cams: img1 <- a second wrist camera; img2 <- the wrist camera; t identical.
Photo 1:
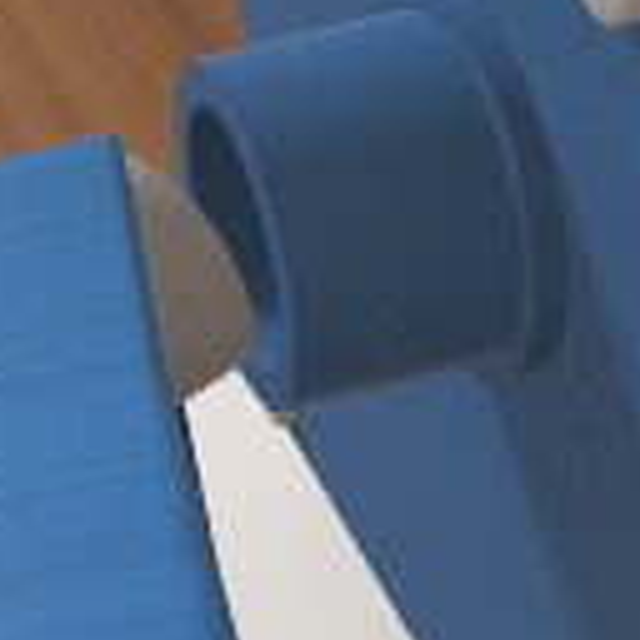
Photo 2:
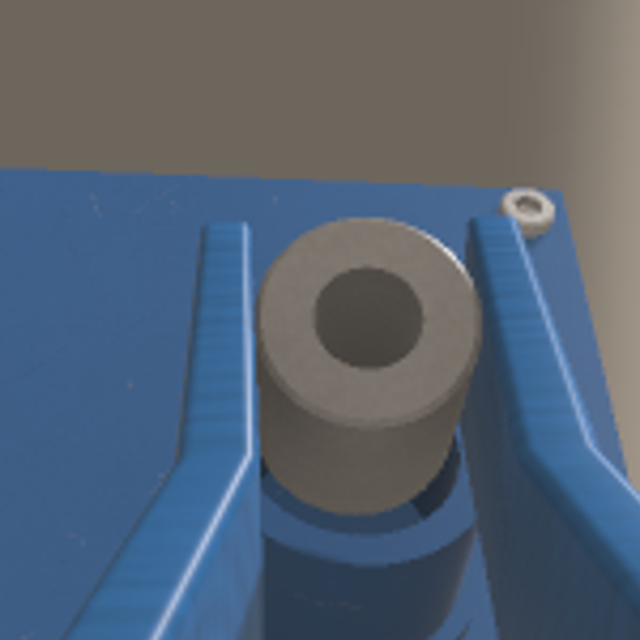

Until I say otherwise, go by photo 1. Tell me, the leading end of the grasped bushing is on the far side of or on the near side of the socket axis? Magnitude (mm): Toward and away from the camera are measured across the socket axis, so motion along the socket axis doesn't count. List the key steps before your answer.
Photo 1: leading end at (173,261), socket at (231,236)
Photo 2: leading end at (353,418), socket at (351,446)
Let g be the gap along the axis, d the offset away from photo 1's camera, and s the offset downward in photo 1
s ≈ 0.8 mm
In photo 1 it looks 4.6 mm out along the axis: 0.97 g + 0.22 d = 4.6
In photo 2 it looks -0.4 mm across the axis (right is positive): -0.76 d - 0.65 s = -0.4
Solving: g = 4.8 mm, d = -0.2 mm
So: 0.2 mm to the near side

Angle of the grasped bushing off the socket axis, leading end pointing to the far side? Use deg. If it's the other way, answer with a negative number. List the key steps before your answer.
If it were straight, the grasped bushing would be seen about 79° from end-on
It's seen about 66° from end-on
Its tail end leans 79 - 66 = 13° to the near side, so its leading end points to the far side
So: +13

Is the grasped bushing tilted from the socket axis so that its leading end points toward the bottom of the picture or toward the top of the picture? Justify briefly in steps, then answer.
Leading end at (173,261)
10 mm back along its center line: (66,327)
If it were straight, that would be at (44,293)
The difference has a component of 38.4 px toward the bottom of the picture
At about 13.4 px/mm, that's 38.4 / 13.4 = 2.9 mm
Its tail end leans asin(2.9 / 10) = 17° that way, so its leading end points toward the top of the picture
So: up
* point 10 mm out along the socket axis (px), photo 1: (103,268)
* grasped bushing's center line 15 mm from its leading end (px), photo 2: (361,360)
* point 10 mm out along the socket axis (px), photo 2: (366,376)
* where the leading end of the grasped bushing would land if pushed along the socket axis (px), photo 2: (346,451)
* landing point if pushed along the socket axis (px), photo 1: (234,246)

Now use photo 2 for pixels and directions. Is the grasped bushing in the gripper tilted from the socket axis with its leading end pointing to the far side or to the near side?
far side

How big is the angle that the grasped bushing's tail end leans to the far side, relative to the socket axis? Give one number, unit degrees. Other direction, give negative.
-21

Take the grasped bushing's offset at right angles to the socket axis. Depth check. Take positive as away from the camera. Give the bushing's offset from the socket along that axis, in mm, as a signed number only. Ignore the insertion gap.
-0.8

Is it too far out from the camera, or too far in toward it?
Too far in toward the camera, 0.8 mm.
